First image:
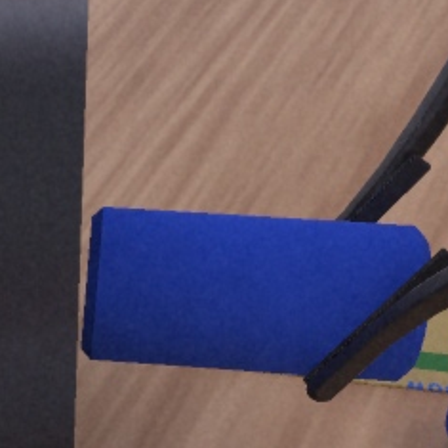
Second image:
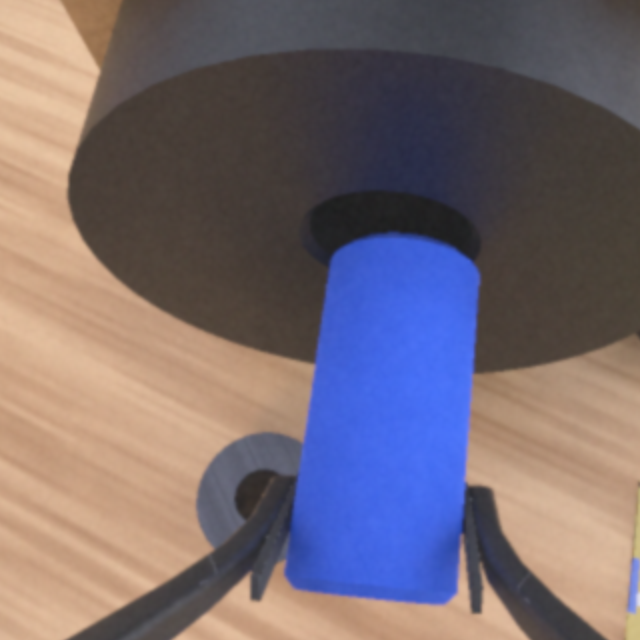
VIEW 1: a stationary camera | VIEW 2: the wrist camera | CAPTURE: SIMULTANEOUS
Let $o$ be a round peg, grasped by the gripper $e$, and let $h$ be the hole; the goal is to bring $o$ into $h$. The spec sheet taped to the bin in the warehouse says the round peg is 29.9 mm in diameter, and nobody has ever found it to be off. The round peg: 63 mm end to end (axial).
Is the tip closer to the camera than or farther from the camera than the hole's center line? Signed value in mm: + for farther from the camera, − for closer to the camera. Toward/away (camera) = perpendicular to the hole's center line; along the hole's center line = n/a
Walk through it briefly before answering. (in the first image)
The first image: tip at [86, 283], hole at [79, 267]
The second image: tip at [405, 264], hole at [389, 243]
Let g be the gap along the axis, d the offset away from the first image's camera, and s the offset downward in the first image
s ≈ 2.9 mm
In the first image it looks 1.4 mm out along the axis: 1.0 g = 1.4
In the second image it looks 3.5 mm across the axis (right is positive): 0.85 d - 0.52 s = 3.5
Solving: g = 1.4 mm, d = 5.9 mm
Answer: 5.9

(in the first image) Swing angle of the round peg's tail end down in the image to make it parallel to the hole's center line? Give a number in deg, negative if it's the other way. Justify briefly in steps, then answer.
Tip at [86, 283]
50 mm back along its center line: [345, 300]
If it were straight, that would be at [346, 287]
The difference has a component of 13.1 px down in the image
At about 5.24 px/mm, that's 13.1 / 5.24 = 2.5 mm
Its tail end leans asin(2.5 / 50) = 3° that way, so its tip points up in the image
Answer: -3
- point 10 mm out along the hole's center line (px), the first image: [132, 268]
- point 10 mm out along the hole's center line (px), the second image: [385, 289]
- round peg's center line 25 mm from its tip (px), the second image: [392, 383]
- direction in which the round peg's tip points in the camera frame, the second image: [0.10, -0.94, 0.34]
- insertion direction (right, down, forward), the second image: [0.07, -0.92, 0.38]
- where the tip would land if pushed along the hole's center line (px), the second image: [406, 258]
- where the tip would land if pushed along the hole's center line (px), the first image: [79, 283]

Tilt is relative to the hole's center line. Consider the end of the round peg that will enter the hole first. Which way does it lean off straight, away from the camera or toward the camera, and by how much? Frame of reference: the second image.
Toward the camera, 2°

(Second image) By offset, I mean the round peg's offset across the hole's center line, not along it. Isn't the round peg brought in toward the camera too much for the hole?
No

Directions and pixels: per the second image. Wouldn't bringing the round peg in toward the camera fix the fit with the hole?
Yes
